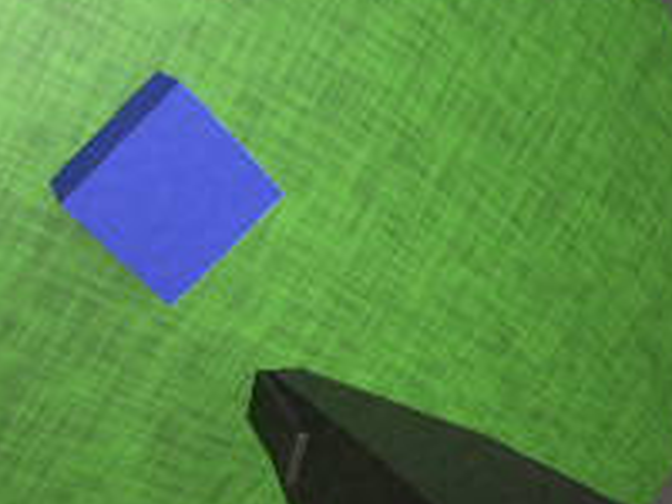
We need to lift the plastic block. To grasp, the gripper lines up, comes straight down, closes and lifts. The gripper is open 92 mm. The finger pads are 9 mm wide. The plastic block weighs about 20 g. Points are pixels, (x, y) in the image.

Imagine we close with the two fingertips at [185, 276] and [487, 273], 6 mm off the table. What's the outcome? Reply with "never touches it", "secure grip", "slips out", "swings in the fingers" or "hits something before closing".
hits something before closing
